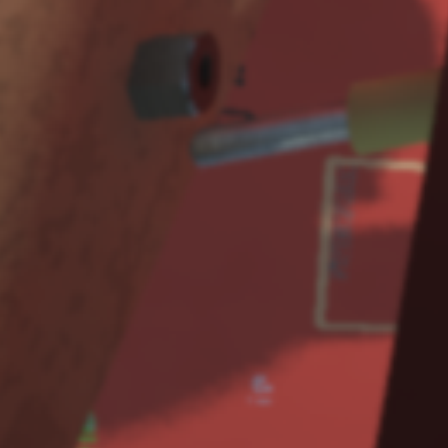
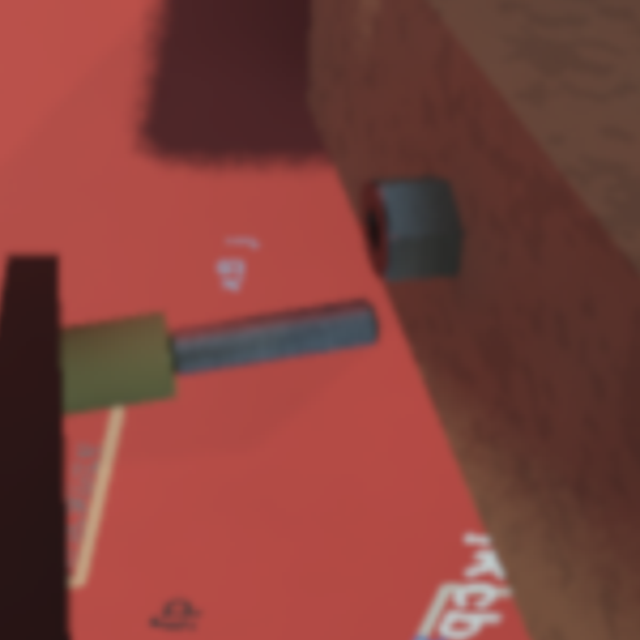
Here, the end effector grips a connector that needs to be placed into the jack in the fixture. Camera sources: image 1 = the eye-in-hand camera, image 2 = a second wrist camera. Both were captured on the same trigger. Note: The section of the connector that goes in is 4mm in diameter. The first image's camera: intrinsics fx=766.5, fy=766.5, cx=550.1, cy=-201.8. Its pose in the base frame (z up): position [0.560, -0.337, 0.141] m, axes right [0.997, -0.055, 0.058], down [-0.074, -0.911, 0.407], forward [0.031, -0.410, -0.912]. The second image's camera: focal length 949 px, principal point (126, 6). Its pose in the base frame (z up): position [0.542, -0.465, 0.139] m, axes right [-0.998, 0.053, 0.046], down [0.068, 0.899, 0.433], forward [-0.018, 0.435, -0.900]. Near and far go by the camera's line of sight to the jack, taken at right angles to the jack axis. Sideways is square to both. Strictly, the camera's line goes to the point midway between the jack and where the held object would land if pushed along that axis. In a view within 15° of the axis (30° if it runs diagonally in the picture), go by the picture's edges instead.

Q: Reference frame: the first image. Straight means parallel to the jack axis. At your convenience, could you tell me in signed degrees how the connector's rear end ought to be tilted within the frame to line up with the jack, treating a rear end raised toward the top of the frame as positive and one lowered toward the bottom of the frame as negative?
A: -5°
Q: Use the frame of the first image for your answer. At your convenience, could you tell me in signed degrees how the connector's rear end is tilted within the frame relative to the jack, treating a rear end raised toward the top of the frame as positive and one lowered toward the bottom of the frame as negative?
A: +5°
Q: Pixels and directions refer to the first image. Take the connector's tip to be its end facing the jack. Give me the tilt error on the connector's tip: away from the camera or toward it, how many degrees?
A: Away from the camera, 5°
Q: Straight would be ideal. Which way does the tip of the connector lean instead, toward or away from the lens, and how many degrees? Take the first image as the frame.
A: Away from the lens, 5°
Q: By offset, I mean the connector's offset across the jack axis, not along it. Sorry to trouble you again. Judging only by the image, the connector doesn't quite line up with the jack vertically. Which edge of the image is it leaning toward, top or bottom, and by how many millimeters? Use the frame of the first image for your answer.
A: Bottom, 8.1 mm
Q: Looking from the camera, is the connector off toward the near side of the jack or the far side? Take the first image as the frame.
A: Near side
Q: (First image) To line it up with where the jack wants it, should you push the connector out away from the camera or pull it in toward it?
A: Push out
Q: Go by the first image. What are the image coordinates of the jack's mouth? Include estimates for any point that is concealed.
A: (205, 72)
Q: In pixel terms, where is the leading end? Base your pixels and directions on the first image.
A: (196, 148)
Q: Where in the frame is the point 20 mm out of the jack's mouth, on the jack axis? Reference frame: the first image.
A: (368, 58)
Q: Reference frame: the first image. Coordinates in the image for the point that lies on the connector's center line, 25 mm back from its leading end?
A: (421, 106)
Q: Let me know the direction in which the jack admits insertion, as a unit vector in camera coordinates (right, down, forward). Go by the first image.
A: [-1.00, 0.07, -0.03]
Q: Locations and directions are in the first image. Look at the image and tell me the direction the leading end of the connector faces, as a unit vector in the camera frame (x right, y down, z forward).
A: [-0.98, 0.19, 0.01]
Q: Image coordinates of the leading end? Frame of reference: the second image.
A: (375, 320)
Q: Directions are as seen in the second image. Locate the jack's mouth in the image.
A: (374, 229)
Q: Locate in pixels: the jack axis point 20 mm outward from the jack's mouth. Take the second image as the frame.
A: (169, 244)
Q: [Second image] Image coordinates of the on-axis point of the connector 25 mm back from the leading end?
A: (91, 366)
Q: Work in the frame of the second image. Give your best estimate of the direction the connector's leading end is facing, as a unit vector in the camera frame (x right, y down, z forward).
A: [0.98, -0.17, -0.04]
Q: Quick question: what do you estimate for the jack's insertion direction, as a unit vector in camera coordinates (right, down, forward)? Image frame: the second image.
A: [1.00, -0.07, 0.02]
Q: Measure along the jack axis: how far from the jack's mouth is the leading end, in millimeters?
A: 3.2 mm
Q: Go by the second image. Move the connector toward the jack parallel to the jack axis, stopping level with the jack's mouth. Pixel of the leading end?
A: (412, 317)
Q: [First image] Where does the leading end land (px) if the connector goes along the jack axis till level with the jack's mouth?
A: (167, 150)
